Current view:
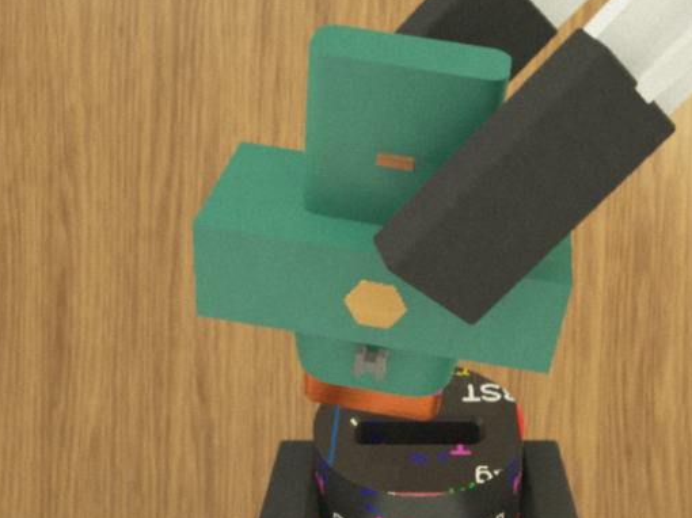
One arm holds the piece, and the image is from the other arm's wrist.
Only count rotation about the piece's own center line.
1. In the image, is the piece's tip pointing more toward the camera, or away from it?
Away
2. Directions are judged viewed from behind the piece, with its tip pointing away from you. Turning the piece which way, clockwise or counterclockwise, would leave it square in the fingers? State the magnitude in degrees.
Counterclockwise, 26.0°
